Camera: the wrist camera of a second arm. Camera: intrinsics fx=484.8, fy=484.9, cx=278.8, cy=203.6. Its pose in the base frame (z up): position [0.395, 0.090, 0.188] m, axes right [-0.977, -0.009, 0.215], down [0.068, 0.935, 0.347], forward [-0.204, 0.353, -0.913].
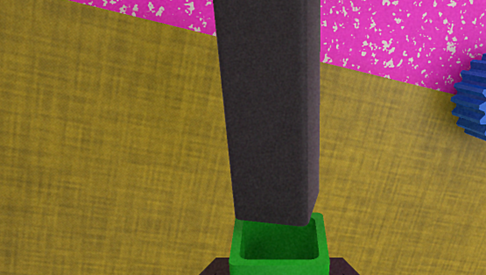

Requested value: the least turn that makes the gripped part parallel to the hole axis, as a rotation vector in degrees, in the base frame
[1, 0, -2]
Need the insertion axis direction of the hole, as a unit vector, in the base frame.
[-0.04, 0.99, -0.16]
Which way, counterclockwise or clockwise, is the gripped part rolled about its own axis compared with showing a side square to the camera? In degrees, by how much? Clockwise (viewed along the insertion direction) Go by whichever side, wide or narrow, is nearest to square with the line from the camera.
Clockwise, 15 degrees
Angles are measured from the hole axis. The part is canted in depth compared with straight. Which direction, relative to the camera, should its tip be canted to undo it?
Toward the camera
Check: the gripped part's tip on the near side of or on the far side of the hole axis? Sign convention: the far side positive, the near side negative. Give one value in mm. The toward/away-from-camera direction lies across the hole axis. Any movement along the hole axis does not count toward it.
4
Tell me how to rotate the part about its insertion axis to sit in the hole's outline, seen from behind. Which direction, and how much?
Counterclockwise, 14 degrees
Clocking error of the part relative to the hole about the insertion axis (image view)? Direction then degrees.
CW 14 deg
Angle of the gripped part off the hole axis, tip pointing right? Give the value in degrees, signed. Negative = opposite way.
2
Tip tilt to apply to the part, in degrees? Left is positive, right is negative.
+2°
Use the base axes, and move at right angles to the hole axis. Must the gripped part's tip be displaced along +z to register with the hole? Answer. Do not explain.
Yes
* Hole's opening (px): (279, 236)
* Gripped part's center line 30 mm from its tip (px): (271, 47)
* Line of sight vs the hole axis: 56 degrees
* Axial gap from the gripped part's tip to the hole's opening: 5 mm
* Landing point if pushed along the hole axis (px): (278, 224)
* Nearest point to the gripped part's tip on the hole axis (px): (279, 214)
